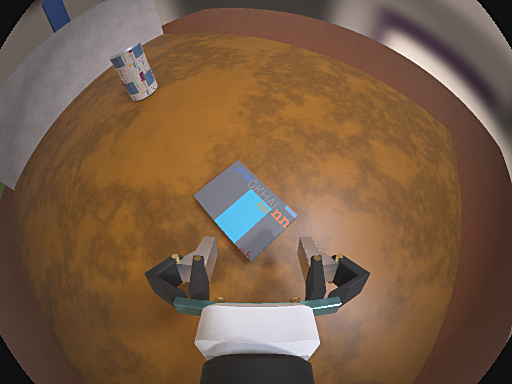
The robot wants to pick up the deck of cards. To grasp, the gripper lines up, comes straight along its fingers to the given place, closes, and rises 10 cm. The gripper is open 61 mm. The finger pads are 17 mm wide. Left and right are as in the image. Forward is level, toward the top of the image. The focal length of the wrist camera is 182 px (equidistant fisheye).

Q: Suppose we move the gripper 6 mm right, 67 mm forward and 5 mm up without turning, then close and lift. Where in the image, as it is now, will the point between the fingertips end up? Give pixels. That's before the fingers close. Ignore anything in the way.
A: (264, 164)

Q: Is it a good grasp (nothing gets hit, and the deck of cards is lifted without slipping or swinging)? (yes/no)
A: no
